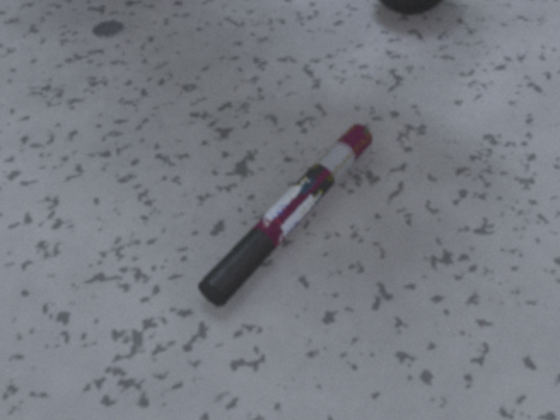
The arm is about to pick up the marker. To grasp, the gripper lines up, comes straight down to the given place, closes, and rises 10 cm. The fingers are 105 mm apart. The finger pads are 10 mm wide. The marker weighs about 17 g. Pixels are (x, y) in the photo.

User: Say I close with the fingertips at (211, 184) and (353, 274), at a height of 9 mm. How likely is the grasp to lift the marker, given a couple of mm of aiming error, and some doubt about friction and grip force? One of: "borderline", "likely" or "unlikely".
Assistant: borderline
